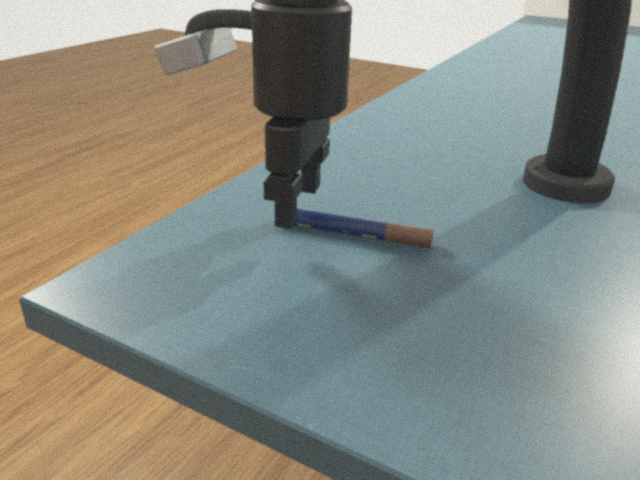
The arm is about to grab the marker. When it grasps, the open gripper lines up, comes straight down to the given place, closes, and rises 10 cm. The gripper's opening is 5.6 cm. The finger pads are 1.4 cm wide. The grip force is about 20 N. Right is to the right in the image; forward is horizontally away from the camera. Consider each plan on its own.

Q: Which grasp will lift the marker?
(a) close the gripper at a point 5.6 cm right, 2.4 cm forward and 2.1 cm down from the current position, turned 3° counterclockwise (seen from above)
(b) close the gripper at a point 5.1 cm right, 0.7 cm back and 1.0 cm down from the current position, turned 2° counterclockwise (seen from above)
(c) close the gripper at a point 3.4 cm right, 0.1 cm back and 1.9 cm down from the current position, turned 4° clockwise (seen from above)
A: (c)

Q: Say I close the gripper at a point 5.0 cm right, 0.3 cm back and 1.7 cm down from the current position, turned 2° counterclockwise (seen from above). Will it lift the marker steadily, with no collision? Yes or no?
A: Yes

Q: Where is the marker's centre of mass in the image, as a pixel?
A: (353, 226)

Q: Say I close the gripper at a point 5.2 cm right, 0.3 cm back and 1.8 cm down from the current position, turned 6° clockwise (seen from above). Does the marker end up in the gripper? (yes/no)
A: yes

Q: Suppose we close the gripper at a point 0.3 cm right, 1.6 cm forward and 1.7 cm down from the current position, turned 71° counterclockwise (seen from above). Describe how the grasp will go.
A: A finger hits the marker on the way in.

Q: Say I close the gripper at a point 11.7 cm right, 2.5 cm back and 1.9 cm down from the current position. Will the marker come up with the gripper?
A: Yes

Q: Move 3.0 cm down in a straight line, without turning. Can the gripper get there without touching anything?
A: No

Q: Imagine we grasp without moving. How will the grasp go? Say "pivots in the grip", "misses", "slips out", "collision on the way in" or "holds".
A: misses

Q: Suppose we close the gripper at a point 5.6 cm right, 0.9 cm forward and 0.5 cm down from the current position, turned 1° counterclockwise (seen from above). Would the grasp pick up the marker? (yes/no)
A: no

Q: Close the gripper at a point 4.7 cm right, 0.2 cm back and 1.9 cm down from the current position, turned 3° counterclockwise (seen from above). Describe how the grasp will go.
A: It's held firmly, and lifts cleanly.

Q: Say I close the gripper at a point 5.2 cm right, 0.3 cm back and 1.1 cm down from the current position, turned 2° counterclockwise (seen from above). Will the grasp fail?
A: Yes

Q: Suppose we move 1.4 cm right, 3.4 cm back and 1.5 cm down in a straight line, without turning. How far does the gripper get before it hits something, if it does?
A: About 2.4 cm

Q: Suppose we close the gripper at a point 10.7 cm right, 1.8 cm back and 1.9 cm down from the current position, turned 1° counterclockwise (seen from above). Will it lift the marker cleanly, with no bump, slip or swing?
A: Yes.
